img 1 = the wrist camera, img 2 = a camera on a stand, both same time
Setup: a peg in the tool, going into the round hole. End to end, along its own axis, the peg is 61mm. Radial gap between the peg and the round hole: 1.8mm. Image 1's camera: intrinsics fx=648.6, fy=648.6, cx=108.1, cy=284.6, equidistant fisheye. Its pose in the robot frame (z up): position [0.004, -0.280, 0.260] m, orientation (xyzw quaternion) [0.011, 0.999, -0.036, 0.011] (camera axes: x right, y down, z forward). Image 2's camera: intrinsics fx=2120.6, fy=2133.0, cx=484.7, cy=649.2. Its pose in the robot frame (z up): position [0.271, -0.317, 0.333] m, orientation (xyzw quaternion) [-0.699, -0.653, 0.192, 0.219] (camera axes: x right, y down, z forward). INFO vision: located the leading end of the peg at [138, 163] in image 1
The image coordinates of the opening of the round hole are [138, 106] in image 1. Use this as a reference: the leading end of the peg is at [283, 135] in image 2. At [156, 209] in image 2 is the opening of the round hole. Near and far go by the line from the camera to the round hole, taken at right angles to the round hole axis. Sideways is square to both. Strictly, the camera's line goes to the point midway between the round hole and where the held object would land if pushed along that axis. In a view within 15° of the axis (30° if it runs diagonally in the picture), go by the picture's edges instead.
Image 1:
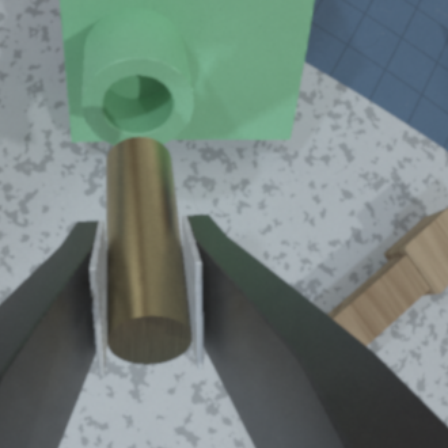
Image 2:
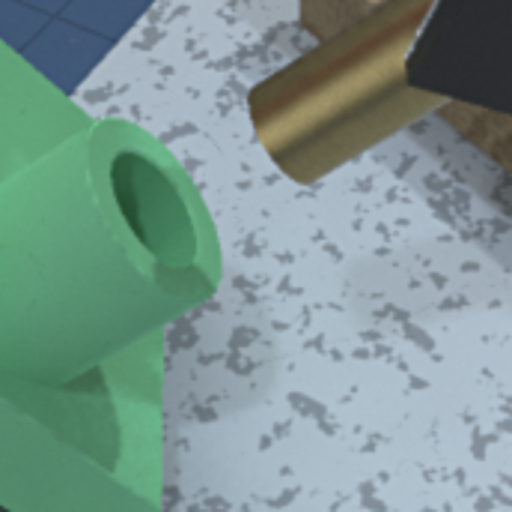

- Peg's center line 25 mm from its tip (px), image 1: [142, 225]
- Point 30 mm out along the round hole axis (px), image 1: [142, 166]
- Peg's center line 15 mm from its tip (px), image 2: [353, 91]
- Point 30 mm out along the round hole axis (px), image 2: [290, 126]
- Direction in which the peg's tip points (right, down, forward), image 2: [-0.82, 0.37, 0.44]
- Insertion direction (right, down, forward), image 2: [-0.82, 0.37, 0.44]
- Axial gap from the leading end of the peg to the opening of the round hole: 28 mm
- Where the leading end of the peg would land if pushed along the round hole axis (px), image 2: [157, 212]
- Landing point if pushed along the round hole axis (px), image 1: [135, 106]
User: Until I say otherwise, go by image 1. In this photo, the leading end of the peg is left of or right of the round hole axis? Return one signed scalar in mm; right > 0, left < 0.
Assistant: -1
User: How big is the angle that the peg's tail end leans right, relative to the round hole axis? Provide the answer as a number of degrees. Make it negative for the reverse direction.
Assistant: 0.2
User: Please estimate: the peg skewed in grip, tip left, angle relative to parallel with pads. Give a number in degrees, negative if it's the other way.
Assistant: 0.2
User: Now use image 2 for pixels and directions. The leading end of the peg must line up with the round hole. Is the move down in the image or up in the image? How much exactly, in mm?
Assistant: 1 mm up
